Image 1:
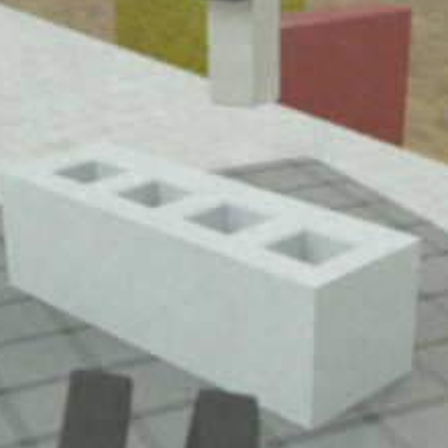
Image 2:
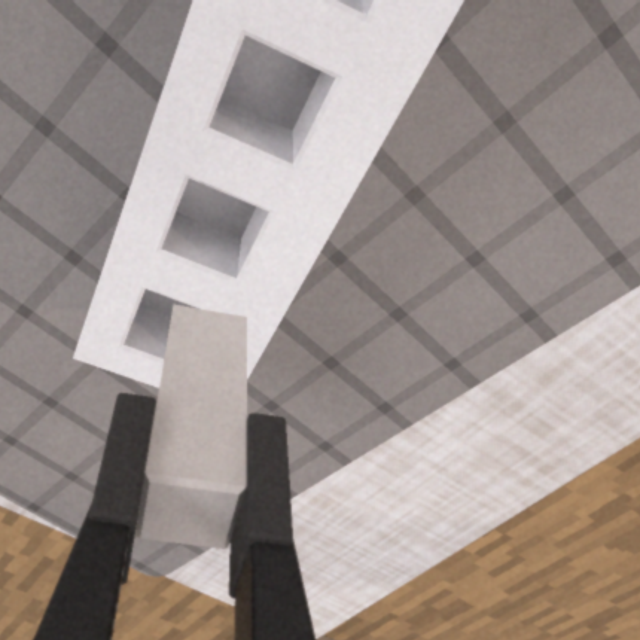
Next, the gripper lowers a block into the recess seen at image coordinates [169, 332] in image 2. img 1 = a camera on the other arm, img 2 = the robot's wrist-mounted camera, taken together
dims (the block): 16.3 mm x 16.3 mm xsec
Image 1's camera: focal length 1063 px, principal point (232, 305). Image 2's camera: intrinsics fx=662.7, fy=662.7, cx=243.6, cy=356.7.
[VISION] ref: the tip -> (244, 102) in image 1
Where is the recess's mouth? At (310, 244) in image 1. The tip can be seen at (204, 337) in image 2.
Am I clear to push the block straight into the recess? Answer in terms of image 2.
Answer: No. Swing the block's back end 2 degrees to the left and 2 degrees further from the camera, pivoting on its tip. Turn it 12 degrees clockwise, as seen from its back end. Shift the block 9.2 mm to the left and 31.2 mm further from the camera. Then slide it straight in.
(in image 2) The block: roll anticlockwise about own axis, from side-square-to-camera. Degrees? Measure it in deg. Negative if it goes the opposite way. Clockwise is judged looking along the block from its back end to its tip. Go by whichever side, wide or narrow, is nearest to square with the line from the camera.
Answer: -5
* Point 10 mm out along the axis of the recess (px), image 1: (311, 215)
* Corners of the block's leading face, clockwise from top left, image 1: (213, 104), (237, 96), (274, 100), (251, 108)
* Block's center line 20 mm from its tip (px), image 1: (243, 39)
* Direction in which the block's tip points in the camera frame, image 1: [0.01, 0.92, 0.38]
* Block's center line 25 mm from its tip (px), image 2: (197, 411)
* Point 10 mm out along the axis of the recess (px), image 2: (164, 353)
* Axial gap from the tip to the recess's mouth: 39.5 mm
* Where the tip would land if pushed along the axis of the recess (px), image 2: (219, 250)
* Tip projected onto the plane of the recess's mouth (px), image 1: (244, 217)
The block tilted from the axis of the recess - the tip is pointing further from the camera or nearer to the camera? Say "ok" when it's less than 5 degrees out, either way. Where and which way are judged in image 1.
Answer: ok
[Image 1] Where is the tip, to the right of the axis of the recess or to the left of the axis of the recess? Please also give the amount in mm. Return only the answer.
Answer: 21.8 mm left
